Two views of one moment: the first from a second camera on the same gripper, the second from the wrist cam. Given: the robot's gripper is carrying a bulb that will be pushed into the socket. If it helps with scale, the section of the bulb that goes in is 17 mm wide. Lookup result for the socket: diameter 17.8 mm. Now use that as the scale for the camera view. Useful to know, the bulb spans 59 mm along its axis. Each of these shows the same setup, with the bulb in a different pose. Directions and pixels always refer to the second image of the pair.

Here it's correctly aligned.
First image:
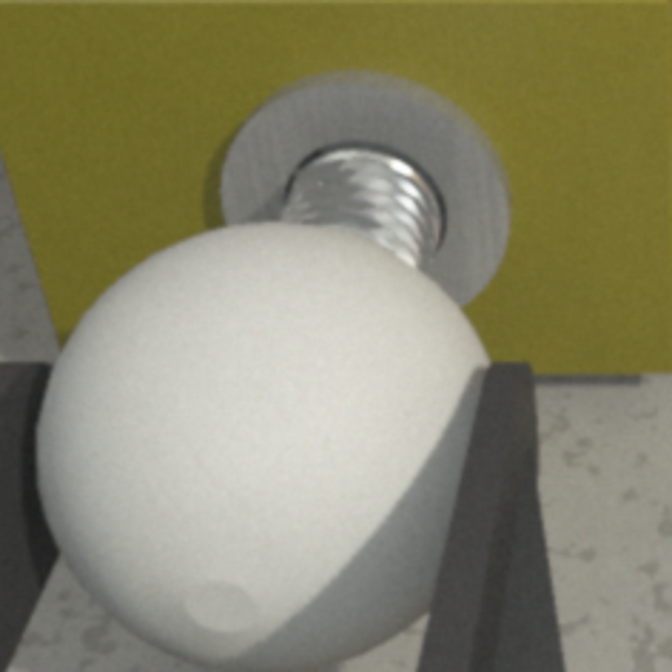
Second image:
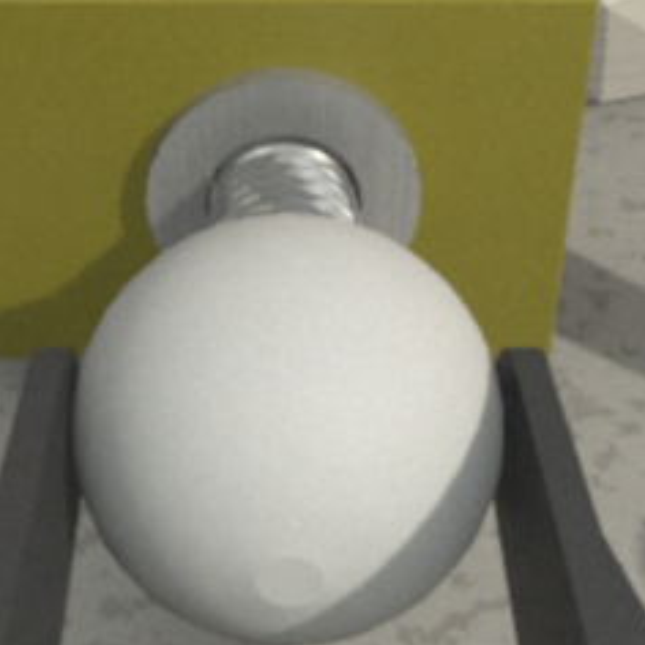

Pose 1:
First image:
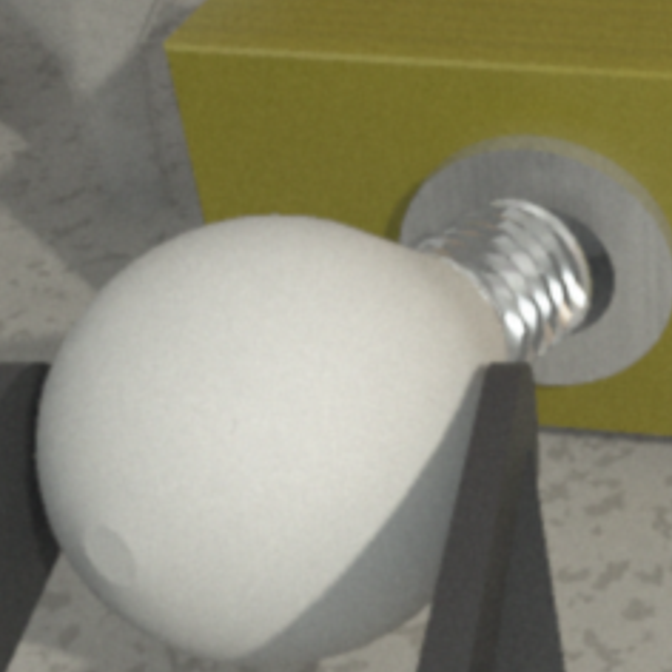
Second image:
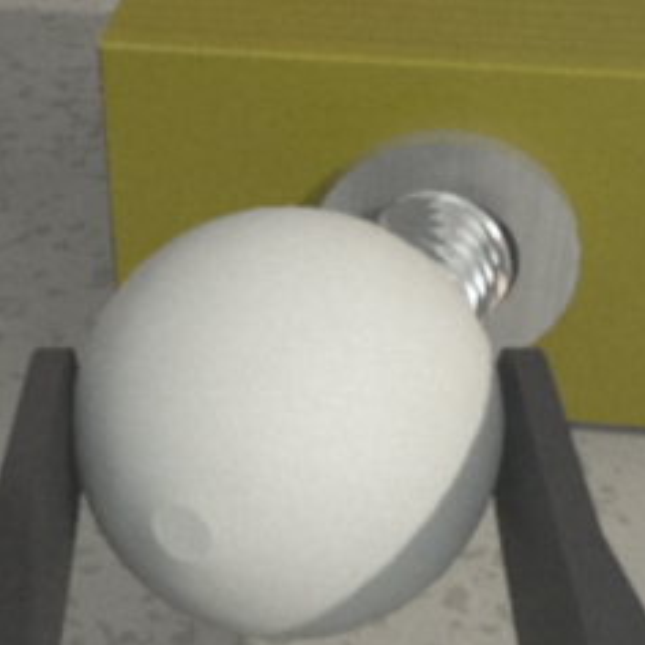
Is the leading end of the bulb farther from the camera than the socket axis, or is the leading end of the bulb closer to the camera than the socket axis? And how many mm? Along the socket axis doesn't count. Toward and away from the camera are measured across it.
2.4 mm closer

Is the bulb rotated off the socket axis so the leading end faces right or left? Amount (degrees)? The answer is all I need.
19 degrees right

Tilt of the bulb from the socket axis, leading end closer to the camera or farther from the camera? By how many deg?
8 degrees farther

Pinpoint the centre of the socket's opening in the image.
(441, 262)

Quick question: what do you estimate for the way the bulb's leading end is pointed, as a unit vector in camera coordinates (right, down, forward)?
[0.45, -0.40, 0.80]
